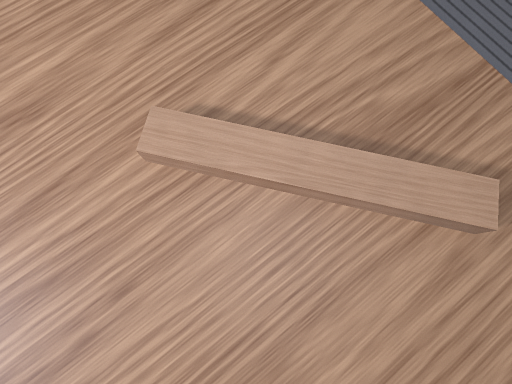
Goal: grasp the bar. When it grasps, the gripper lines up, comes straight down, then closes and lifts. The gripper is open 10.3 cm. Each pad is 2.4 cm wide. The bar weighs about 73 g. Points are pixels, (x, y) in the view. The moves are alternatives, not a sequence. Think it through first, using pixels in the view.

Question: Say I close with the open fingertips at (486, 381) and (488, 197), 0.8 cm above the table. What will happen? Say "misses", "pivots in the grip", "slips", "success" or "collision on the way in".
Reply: Way in: a finger hits the bar at (498, 191).
Answer: collision on the way in

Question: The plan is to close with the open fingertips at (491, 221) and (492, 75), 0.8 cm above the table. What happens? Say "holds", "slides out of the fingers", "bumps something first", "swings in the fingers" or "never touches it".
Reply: Way in: a finger hits the bar at (484, 215).
Answer: bumps something first
